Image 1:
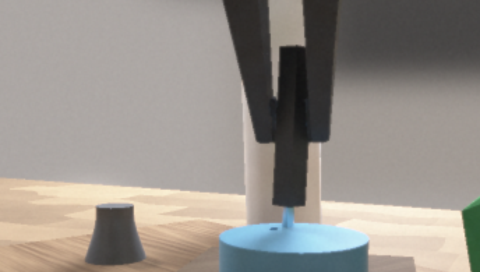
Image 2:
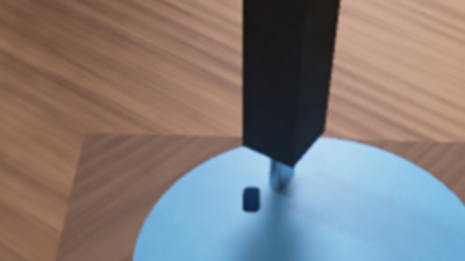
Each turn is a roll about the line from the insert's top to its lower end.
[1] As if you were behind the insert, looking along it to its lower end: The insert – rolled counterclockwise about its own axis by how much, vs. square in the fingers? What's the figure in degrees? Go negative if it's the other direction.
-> -30
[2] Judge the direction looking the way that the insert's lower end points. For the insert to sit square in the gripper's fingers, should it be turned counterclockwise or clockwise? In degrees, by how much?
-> counterclockwise, 30°
